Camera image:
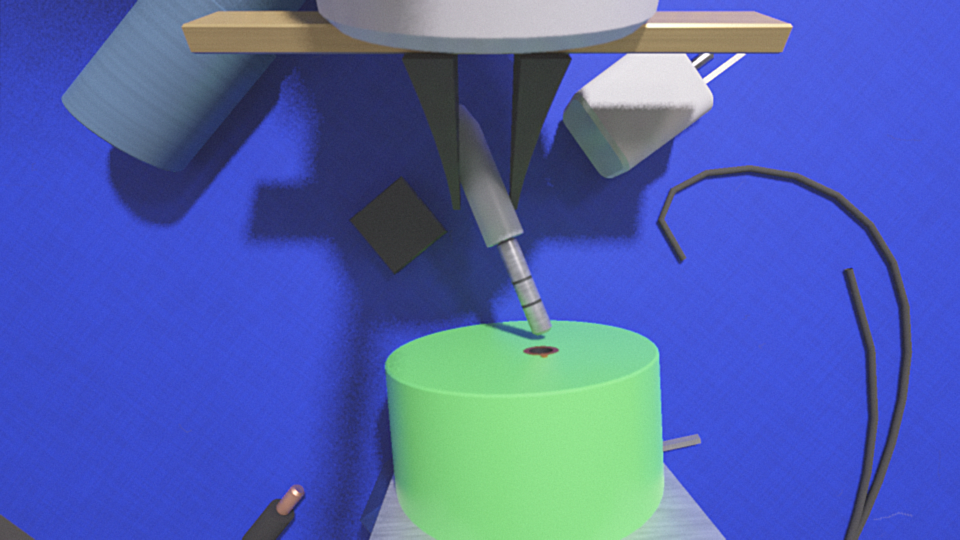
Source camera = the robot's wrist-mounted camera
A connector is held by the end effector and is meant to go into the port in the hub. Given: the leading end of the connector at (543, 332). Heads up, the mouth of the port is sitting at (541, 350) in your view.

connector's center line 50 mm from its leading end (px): (480, 178)
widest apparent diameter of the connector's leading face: 15 px
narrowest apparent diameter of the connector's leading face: 3 px
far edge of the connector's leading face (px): (543, 330)
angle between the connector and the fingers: 44.6°
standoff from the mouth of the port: 2.5 mm
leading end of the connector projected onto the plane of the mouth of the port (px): (543, 340)
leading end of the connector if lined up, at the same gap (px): (540, 341)
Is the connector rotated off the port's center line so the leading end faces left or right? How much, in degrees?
right, 18.7°
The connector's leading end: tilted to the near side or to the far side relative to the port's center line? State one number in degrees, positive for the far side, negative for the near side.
-2.0
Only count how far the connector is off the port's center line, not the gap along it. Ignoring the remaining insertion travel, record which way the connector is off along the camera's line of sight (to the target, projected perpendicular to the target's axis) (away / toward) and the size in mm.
Away, 11.0 mm
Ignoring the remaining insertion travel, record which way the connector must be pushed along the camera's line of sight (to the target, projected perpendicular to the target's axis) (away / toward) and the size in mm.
Toward, 11.0 mm
